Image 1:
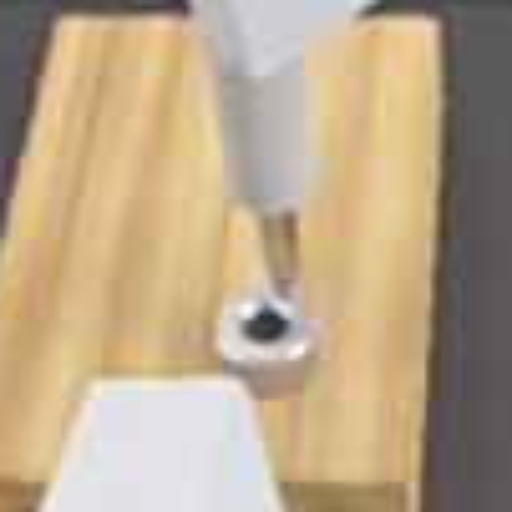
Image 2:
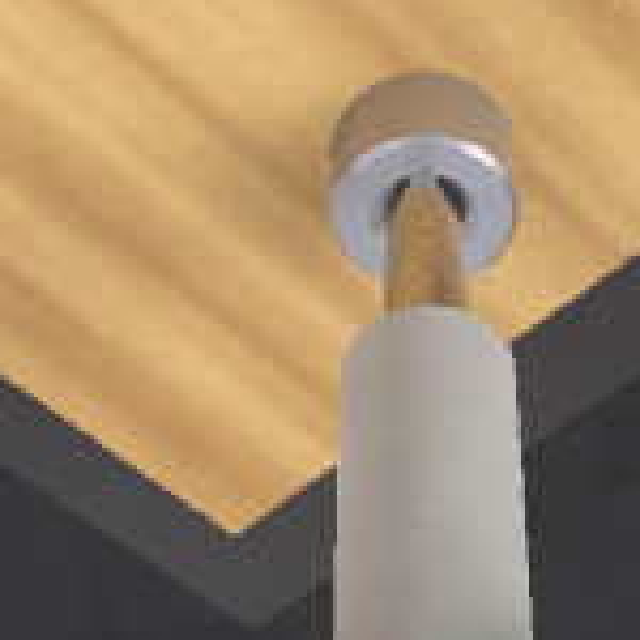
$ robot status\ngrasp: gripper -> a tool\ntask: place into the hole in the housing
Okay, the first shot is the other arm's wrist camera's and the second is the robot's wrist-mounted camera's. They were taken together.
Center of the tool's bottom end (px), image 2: (422, 168)
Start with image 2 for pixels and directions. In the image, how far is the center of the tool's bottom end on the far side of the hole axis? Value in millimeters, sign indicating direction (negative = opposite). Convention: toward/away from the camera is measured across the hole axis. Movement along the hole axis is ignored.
-3.8
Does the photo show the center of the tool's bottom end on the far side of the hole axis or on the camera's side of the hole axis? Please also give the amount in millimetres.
3.8 mm to the camera's side
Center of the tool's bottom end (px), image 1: (288, 302)
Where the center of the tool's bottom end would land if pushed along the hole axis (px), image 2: (422, 167)
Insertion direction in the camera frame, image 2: [0.02, -0.78, 0.63]
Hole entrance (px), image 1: (264, 322)
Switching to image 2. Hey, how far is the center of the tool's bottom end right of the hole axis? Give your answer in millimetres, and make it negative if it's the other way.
0.0
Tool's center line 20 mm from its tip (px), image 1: (271, 177)
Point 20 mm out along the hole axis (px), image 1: (240, 202)
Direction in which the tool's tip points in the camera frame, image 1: [-0.02, 0.61, 0.79]
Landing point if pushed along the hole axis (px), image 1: (289, 302)
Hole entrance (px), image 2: (424, 218)
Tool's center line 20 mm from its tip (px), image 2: (427, 384)
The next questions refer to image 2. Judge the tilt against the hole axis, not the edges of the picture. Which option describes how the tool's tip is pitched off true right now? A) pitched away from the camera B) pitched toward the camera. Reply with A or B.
A
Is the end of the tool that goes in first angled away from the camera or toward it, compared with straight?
away
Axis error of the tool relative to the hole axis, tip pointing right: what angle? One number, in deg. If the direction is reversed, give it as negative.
0
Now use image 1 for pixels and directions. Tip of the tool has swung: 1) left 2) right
1
